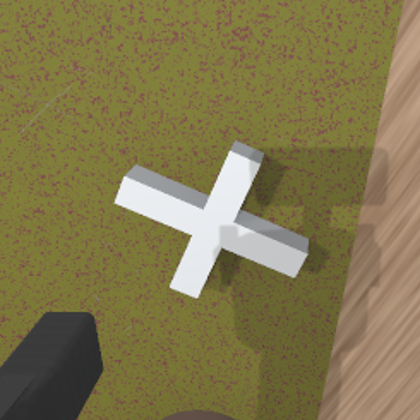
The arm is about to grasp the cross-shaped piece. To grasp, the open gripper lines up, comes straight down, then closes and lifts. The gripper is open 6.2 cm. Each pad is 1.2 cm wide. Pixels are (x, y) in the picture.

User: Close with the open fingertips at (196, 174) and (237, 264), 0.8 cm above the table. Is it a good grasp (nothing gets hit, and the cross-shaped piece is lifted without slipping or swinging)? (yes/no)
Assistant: yes
